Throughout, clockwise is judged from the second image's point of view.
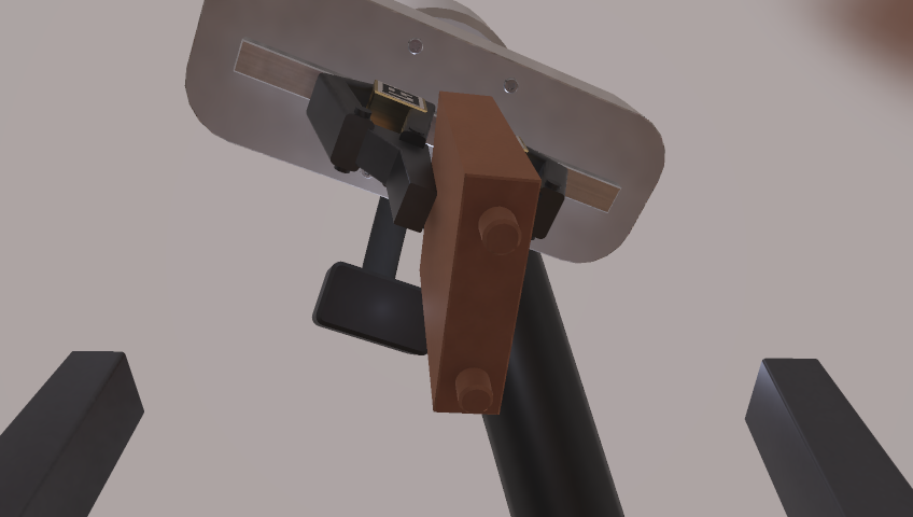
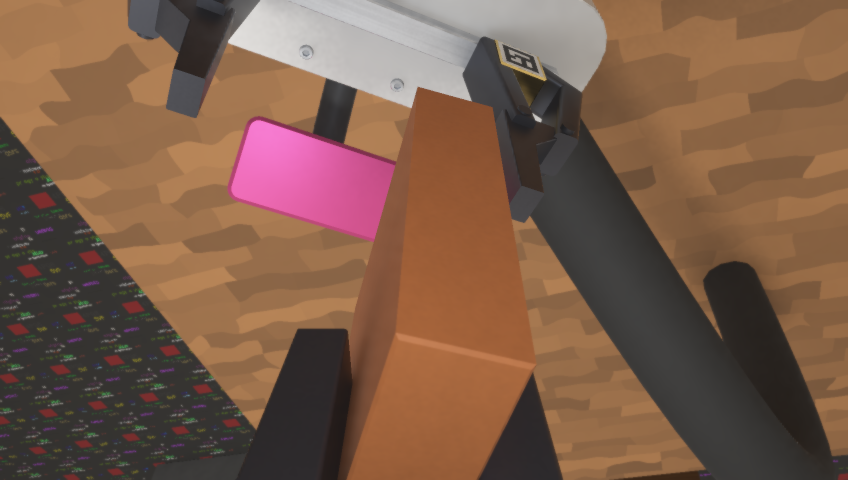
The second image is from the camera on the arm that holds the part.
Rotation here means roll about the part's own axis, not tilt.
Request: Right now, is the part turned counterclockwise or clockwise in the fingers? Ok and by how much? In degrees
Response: clockwise, 15.8°

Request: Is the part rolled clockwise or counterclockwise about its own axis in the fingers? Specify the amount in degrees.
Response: clockwise, 15.8°

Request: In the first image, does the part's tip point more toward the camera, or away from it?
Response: toward
